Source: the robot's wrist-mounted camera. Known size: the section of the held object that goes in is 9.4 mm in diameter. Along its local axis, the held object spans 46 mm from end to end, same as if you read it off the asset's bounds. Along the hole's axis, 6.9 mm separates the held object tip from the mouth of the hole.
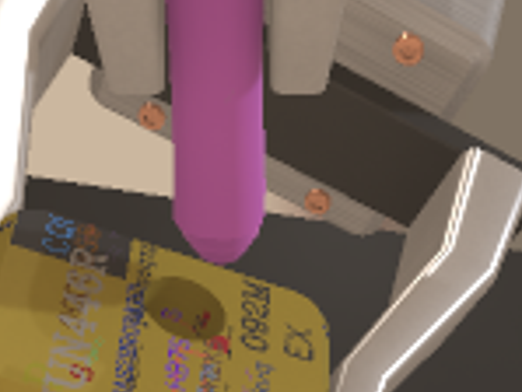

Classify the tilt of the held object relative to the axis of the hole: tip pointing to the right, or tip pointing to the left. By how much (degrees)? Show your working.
Tip at (220, 246)
30 mm back along its center line: (216, 16)
If it were straight, that would be at (322, 27)
The difference has a component of 100.8 px to the left
At about 10.25 px/mm, that's 100.8 / 10.25 = 9.8 mm
Its back end leans asin(9.8 / 30) = 19° that way, so its tip points to the right
Final answer: right, 19°

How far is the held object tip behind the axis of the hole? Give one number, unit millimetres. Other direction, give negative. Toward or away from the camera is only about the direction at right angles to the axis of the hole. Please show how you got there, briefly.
Tip at (220, 246), hole at (185, 308)
Gap along the axis ≈ 6.9 mm
Pushed straight in, it lands at (201, 286)
Its miss has a component of 26.3 px away from the viewer
Scale that way ≈ 5.23 px/mm
Offset = 26.3 / 5.23 = 5.0 mm
Final answer: 5.0

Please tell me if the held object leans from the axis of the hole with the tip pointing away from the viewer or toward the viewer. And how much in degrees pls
away, 9°
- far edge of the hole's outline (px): (197, 282)
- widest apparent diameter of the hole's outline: 88 px
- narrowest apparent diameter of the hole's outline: 57 px
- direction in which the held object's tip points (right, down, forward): [-0.03, 0.58, 0.82]
